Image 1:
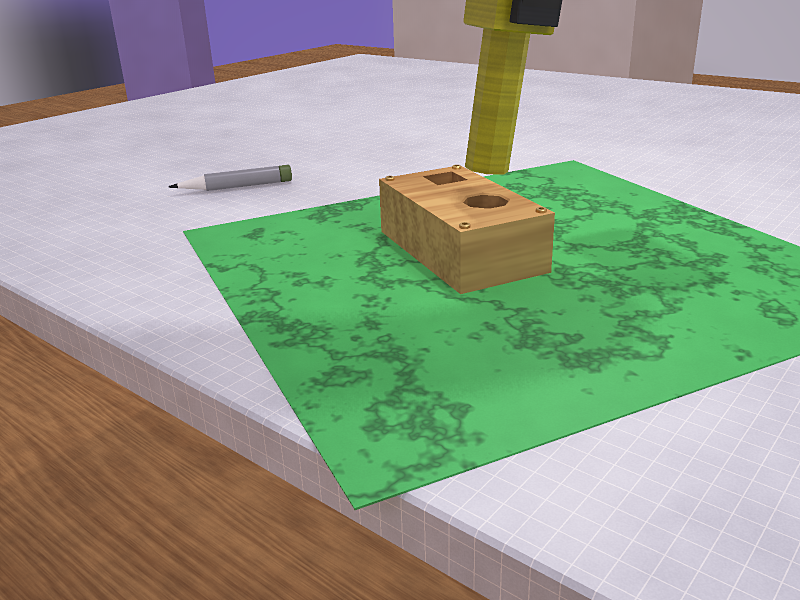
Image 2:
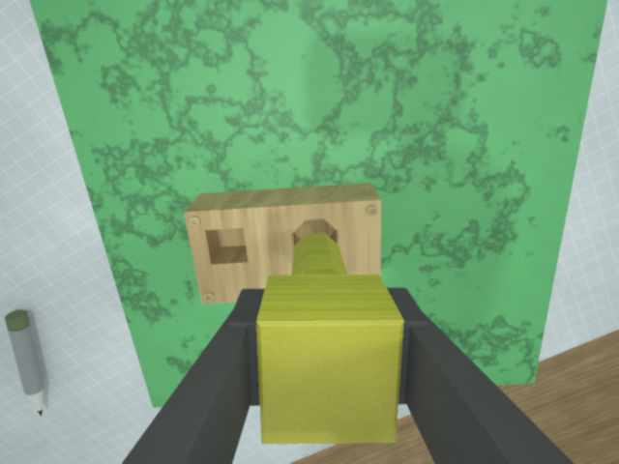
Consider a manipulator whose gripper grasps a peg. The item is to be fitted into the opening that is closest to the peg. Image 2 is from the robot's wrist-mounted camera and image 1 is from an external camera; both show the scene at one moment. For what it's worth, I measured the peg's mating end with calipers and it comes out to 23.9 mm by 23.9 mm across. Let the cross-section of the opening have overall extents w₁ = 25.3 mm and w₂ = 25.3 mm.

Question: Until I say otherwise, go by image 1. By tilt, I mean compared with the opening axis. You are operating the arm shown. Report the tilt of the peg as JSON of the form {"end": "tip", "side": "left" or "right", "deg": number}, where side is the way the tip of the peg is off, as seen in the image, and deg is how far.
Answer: {"end": "tip", "side": "left", "deg": 7}
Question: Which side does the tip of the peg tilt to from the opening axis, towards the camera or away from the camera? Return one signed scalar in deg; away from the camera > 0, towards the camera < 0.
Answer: -4
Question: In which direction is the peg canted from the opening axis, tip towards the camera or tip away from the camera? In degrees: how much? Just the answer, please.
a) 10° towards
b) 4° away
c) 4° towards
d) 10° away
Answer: c
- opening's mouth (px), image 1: [485, 200]
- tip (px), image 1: [486, 169]
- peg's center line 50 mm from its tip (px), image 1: [499, 81]
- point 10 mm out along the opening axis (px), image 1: [485, 184]
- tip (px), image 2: [316, 255]
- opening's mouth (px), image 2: [315, 241]
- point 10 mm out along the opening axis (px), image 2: [315, 248]
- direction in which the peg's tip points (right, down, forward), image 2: [-0.01, -0.24, 0.97]
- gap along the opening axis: 0.0190 m
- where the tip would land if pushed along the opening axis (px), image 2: [315, 240]
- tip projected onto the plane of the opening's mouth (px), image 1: [485, 200]
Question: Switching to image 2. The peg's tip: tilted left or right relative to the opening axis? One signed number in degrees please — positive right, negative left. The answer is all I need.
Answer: -1
